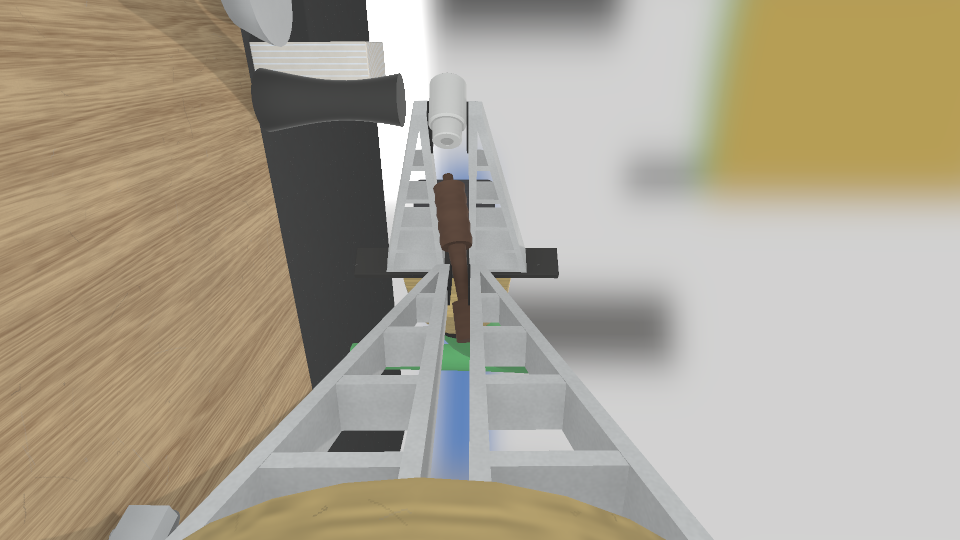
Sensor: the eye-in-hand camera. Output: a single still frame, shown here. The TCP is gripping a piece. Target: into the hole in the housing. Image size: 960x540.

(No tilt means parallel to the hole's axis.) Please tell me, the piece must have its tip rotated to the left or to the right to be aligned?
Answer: To the right.

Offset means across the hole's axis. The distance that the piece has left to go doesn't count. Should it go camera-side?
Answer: Yes.
